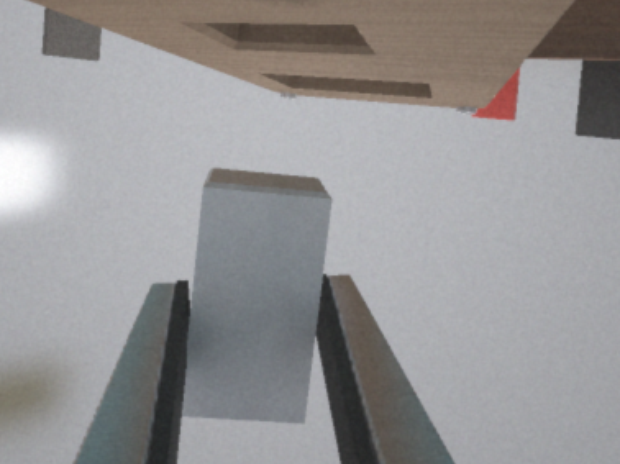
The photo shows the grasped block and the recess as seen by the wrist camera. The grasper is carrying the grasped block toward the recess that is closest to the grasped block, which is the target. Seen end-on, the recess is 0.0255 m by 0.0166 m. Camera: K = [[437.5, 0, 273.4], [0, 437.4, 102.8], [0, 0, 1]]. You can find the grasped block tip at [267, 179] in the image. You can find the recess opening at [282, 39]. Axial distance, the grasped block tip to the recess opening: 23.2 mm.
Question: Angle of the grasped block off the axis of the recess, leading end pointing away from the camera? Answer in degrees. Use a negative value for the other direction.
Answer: -8
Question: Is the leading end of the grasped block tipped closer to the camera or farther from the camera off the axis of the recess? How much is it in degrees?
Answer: Closer, 8 degrees
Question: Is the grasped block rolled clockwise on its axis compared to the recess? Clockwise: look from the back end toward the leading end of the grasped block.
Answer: Yes
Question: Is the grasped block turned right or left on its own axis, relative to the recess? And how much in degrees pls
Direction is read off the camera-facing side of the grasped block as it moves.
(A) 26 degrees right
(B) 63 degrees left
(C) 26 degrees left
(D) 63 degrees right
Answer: A
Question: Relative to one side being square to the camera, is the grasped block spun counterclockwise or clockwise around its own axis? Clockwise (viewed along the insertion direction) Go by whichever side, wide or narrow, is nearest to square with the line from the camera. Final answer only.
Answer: Clockwise
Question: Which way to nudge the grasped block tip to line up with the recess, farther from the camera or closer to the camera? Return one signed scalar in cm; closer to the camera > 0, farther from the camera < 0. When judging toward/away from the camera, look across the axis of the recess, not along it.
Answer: 0.0
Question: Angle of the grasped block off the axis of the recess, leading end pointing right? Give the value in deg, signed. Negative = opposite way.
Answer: 0
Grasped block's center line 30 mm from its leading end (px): [247, 354]
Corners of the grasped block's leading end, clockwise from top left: [213, 167], [317, 177], [327, 192], [208, 181]
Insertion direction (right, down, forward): [0.12, -0.99, 0.07]
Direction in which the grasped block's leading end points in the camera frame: [0.11, -0.99, -0.07]
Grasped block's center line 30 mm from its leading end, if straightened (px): [244, 370]
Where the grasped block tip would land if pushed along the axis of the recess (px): [283, 40]
